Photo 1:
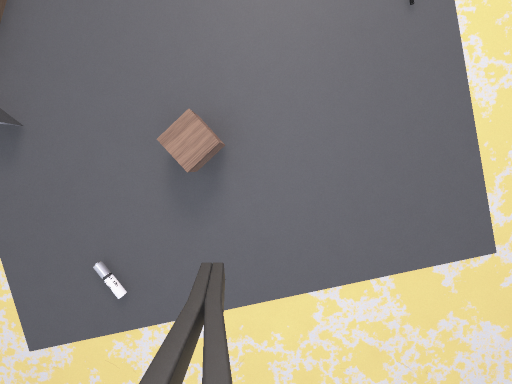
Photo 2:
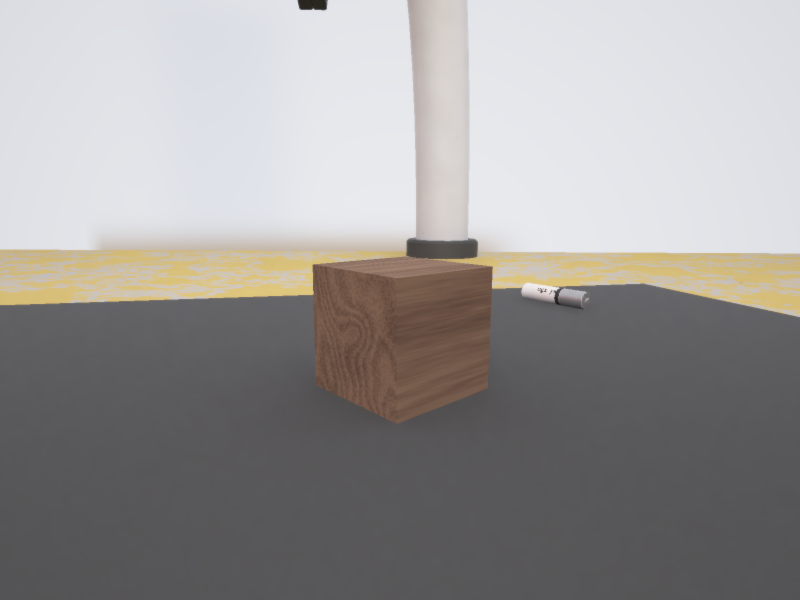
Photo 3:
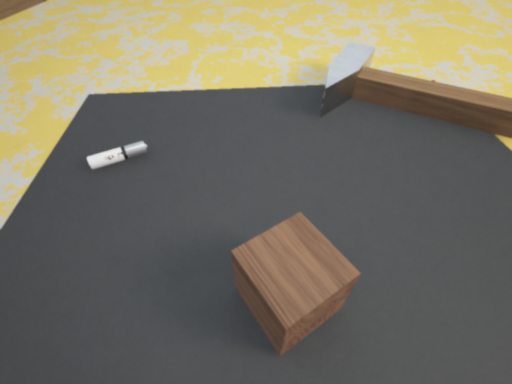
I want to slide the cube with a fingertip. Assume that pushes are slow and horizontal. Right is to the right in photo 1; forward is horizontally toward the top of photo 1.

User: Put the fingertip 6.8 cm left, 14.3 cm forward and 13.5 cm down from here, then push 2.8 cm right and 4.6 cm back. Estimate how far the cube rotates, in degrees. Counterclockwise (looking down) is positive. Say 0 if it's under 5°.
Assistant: -30
